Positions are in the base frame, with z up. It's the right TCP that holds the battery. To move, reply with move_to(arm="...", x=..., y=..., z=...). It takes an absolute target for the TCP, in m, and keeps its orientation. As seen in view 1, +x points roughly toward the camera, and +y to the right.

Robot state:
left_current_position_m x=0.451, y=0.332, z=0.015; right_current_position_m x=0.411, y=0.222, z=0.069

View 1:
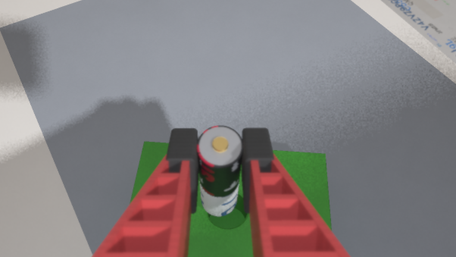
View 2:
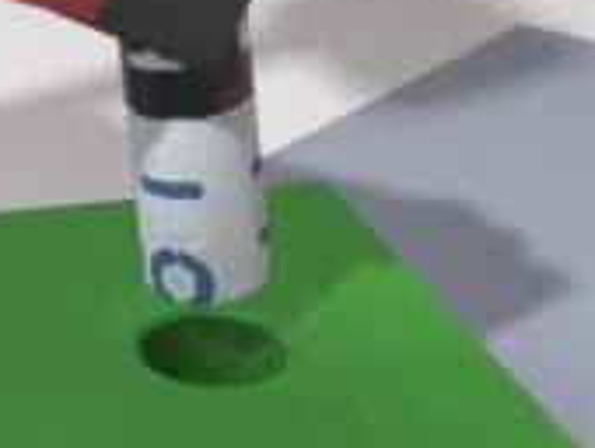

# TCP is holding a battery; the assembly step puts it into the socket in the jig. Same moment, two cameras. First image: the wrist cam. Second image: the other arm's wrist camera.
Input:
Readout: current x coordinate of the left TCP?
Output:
0.451

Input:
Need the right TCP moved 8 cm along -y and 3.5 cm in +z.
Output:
move_to(arm="right", x=0.411, y=0.142, z=0.104)
